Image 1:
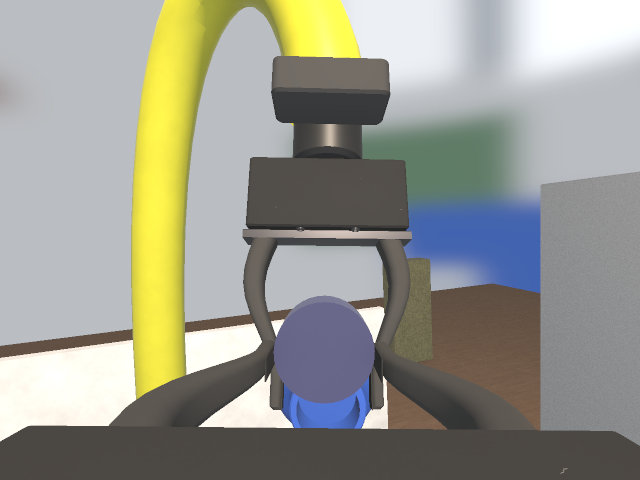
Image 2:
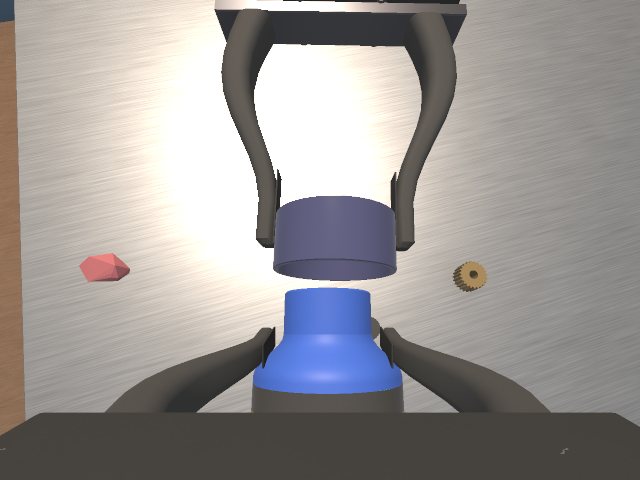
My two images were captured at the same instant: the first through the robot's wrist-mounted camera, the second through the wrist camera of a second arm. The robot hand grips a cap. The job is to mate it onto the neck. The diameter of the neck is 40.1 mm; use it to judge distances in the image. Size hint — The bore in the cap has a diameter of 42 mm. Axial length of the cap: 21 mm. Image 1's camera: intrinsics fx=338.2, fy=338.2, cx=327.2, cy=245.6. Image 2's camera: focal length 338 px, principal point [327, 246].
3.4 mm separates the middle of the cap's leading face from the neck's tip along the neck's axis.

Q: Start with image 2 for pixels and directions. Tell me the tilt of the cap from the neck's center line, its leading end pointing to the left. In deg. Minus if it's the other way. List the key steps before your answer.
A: Leading end at [334, 272]
20 mm back along its center line: [335, 220]
If it were straight, that would be at [334, 220]
The difference has a component of 1.0 px to the right
At about 2.61 px/mm, that's 1.0 / 2.61 = 0.4 mm
Its tail end leans asin(0.4 / 20) = 1° that way, so its leading end points to the left
=> 1
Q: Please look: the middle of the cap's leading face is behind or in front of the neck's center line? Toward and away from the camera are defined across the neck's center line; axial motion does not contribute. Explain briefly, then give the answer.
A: Image 2: leading end at [334, 272], neck at [327, 292]
Image 1: leading end at [324, 340], neck at [328, 410]
Let g be the gap along the axis, d the offset away from image 2's camera, and s the offset to the right in image 2
s ≈ 2.9 mm
In image 2 it looks 7.5 mm out along the axis: 0.99 g - 0.11 d = 7.5
In image 1 it looks -32.1 mm out along the axis: 0.43 g + 0.9 d - 0.08 s = -32.1
Solving: g = 3.5 mm, d = -37.1 mm
=> In front
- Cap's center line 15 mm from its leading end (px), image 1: [324, 348]
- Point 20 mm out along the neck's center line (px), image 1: [329, 431]
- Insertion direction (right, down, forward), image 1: [-0.03, 0.01, 1.00]
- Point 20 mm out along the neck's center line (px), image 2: [327, 251]
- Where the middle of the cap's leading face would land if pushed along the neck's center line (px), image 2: [334, 281]
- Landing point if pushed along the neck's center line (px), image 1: [324, 338]
